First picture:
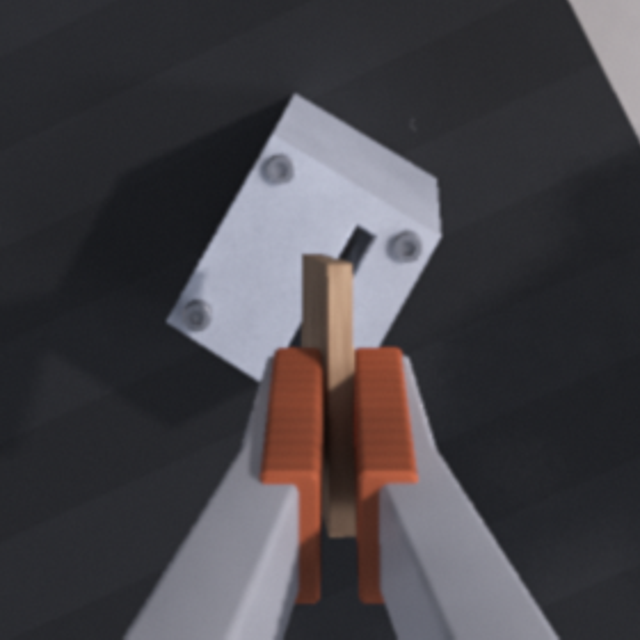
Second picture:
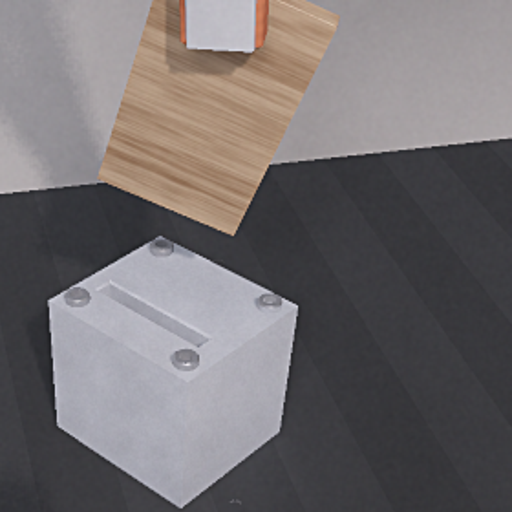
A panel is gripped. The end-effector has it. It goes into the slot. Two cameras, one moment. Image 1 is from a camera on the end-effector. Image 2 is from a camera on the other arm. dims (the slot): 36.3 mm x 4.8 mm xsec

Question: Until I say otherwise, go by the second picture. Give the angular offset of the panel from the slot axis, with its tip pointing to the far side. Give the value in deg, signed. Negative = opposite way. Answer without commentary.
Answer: 14
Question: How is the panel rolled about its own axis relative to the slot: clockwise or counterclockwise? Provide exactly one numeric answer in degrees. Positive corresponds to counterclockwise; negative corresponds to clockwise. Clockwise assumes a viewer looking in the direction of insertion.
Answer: 30
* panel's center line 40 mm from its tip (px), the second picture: (224, 60)
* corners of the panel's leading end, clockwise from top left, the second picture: (101, 168), (236, 225), (233, 236), (96, 179)
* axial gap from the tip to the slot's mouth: 32 mm
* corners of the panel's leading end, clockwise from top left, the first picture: (301, 253), (320, 253), (321, 452), (301, 453)
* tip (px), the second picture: (167, 202)
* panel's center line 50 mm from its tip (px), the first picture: (336, 387)
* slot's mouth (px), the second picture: (152, 312)
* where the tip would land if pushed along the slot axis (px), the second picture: (164, 313)
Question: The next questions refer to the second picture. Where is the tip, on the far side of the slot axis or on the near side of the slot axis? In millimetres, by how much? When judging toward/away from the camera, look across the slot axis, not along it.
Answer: 0 mm
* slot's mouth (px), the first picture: (325, 300)
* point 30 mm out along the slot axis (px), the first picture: (313, 361)
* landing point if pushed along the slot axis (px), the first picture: (325, 285)
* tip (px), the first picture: (311, 349)
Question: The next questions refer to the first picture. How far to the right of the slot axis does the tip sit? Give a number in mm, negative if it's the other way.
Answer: -1
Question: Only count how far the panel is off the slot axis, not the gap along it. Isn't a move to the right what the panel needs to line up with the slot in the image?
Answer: Yes
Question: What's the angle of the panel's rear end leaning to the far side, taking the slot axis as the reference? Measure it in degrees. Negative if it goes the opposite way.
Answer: -20
